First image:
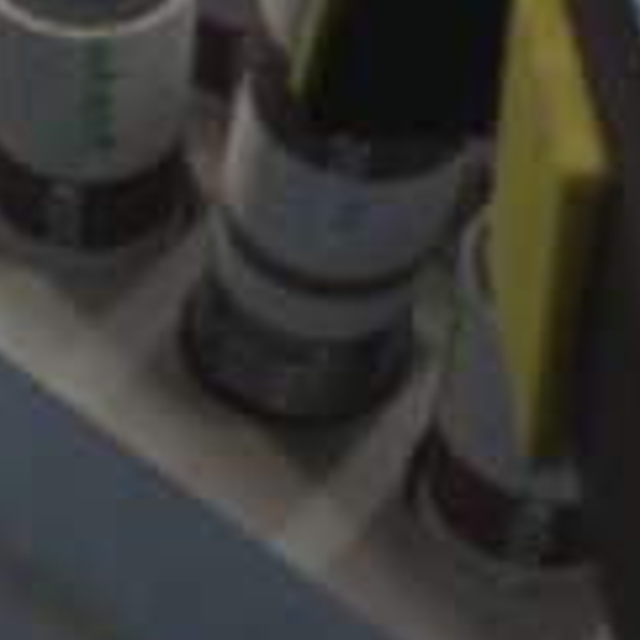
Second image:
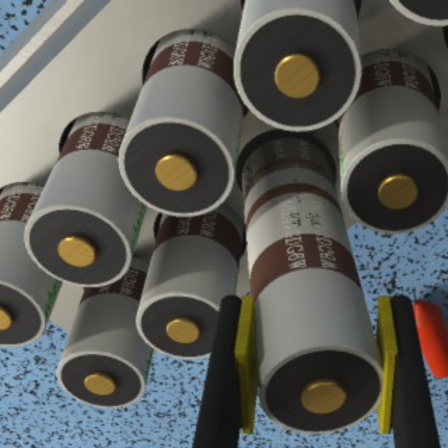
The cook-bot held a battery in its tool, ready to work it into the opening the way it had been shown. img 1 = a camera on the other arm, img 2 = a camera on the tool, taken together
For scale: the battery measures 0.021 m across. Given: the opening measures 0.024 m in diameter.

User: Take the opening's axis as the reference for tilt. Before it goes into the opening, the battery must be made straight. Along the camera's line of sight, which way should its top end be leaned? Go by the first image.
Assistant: Away from the camera
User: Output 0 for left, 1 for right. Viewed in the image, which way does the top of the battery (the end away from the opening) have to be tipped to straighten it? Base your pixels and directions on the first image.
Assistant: 0
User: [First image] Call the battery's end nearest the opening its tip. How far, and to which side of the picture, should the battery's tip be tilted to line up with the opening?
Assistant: 5° to the right
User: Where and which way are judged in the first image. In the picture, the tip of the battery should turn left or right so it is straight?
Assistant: right
